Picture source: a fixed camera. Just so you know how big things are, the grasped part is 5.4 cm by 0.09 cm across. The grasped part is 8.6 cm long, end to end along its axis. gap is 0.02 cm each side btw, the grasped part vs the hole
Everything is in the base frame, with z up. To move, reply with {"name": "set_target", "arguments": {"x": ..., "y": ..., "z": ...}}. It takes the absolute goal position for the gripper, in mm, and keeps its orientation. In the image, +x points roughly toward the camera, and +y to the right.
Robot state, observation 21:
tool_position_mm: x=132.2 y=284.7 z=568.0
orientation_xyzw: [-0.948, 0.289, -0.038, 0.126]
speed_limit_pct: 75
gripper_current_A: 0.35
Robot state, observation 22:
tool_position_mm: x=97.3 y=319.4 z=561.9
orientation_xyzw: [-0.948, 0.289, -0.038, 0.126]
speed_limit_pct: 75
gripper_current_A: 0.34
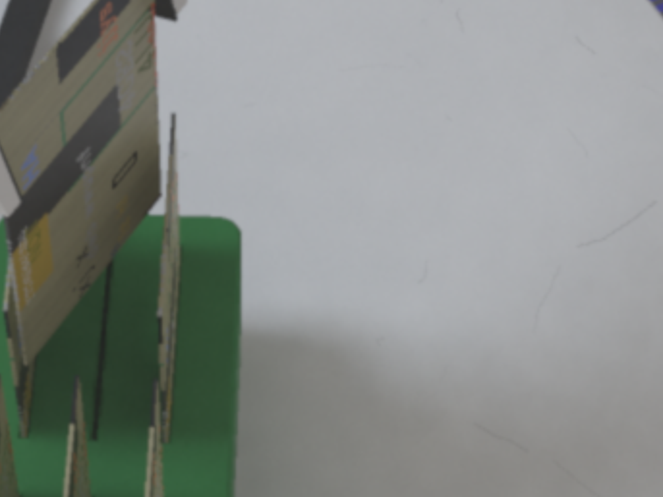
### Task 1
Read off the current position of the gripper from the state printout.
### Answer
x=97.3 y=319.4 z=561.9

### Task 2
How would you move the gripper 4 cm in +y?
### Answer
{"name": "set_target", "arguments": {"x": 97.3, "y": 359.4, "z": 561.9}}
